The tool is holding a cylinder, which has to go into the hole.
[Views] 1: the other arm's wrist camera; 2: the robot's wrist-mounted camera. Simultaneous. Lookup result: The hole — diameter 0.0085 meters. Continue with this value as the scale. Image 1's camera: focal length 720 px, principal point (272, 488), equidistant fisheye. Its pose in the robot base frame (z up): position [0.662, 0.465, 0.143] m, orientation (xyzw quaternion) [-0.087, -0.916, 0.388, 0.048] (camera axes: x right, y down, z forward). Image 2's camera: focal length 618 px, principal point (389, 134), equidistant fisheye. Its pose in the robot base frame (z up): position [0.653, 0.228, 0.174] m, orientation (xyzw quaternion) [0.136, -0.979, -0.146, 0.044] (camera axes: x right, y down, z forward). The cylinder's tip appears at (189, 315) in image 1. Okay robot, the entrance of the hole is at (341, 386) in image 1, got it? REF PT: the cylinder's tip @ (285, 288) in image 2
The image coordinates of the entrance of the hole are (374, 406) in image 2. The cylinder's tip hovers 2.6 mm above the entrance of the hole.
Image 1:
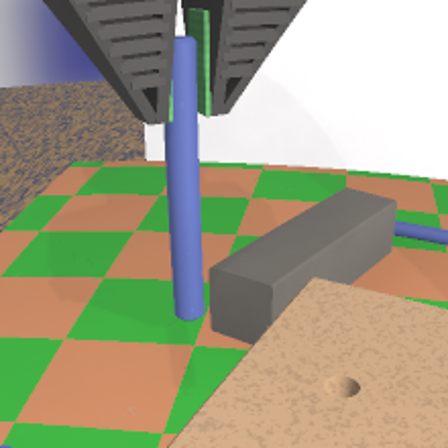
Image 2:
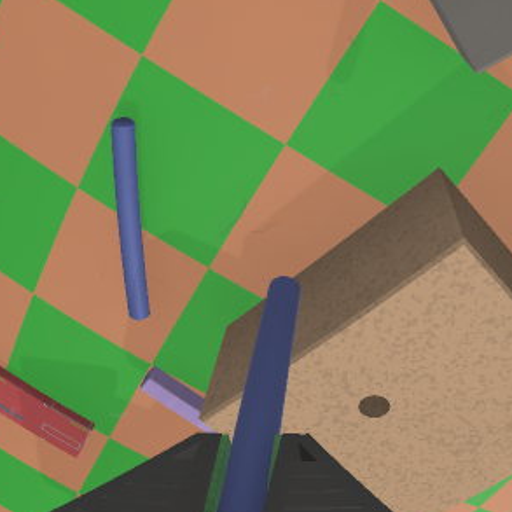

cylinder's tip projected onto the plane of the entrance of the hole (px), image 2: (286, 282)
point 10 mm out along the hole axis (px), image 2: (375, 432)

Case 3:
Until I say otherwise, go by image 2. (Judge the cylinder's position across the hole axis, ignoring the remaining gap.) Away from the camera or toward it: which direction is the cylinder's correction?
Away from the camera.
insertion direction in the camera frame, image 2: [-0.05, -0.30, 0.95]
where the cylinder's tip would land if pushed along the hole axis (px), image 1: (190, 324)
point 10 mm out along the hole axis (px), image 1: (345, 349)
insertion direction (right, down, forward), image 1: [-0.02, 0.72, 0.69]

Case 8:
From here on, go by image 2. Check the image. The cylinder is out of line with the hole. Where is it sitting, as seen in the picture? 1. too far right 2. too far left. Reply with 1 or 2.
2

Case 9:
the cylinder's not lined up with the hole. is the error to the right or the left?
to the left

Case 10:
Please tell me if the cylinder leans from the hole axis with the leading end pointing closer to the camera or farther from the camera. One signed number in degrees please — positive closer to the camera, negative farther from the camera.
-1
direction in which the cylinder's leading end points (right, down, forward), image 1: [-0.02, 0.73, 0.68]
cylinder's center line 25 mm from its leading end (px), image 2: (272, 351)
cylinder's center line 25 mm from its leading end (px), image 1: (185, 224)

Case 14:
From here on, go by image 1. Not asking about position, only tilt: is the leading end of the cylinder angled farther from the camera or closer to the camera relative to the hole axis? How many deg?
1° closer
